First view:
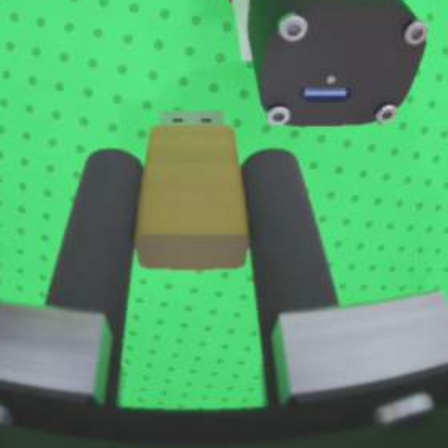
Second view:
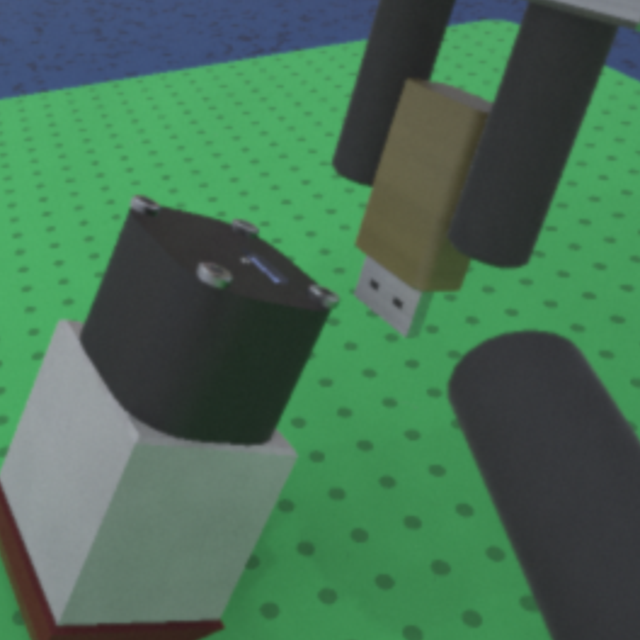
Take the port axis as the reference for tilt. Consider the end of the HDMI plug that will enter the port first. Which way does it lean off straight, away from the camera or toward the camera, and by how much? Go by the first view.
Away from the camera, 9°

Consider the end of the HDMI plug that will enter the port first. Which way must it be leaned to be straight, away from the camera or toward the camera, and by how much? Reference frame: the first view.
Toward the camera, 9°

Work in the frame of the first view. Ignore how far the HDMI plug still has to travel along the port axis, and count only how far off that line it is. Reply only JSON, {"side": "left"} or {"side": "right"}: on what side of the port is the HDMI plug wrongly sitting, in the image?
{"side": "left"}

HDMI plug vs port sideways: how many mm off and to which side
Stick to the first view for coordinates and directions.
33.0 mm, left

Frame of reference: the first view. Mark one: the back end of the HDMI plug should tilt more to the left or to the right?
left

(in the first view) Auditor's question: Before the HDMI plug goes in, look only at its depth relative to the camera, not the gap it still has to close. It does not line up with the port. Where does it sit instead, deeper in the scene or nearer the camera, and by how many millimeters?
Nearer the camera, 8.7 mm

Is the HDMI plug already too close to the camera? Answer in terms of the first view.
Yes

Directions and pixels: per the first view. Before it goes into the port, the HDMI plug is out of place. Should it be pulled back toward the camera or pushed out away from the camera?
Pushed out
